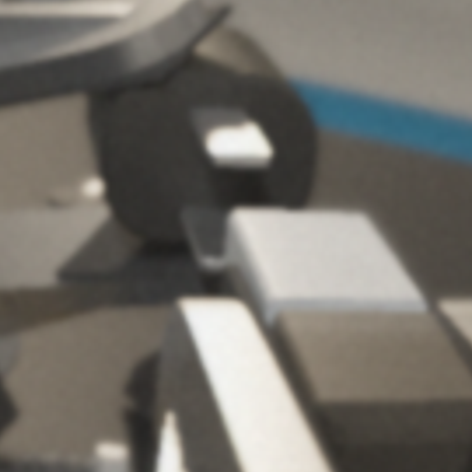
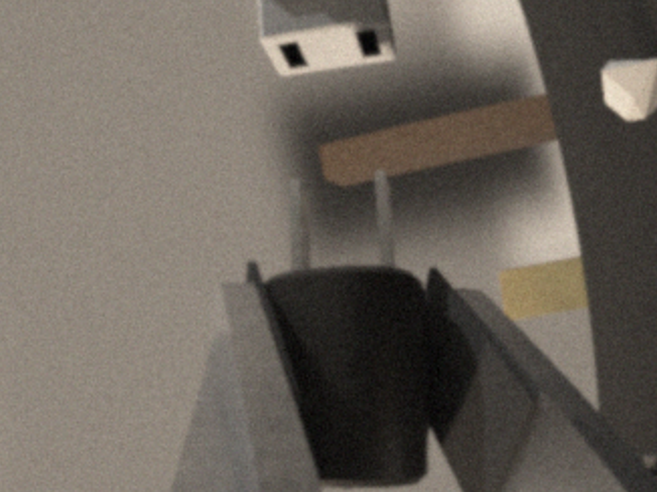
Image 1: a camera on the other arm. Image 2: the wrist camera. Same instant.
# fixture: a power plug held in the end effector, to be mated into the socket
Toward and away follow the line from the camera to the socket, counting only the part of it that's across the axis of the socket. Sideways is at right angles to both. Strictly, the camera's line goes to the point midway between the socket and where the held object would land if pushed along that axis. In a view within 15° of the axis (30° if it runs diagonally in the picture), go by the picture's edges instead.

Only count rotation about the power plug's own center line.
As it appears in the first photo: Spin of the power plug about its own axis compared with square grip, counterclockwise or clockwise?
clockwise
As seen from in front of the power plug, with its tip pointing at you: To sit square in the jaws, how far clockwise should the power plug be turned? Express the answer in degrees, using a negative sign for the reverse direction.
-26.6
